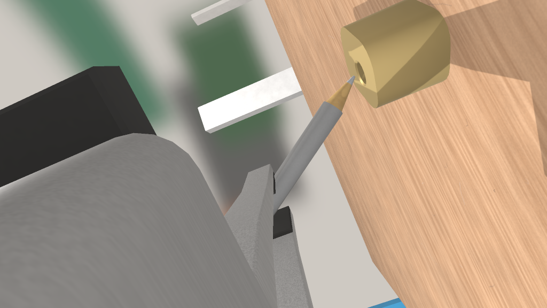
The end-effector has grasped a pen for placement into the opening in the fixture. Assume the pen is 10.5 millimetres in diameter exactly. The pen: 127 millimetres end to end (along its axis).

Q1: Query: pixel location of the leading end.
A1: (354, 76)
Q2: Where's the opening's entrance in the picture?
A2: (360, 73)
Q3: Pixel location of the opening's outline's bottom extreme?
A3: (364, 84)
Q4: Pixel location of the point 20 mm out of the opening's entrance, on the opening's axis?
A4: (319, 90)
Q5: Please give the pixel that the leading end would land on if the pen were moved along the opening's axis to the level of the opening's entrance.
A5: (361, 73)
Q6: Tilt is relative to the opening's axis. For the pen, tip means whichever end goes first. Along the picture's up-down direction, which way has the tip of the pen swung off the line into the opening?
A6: Upward
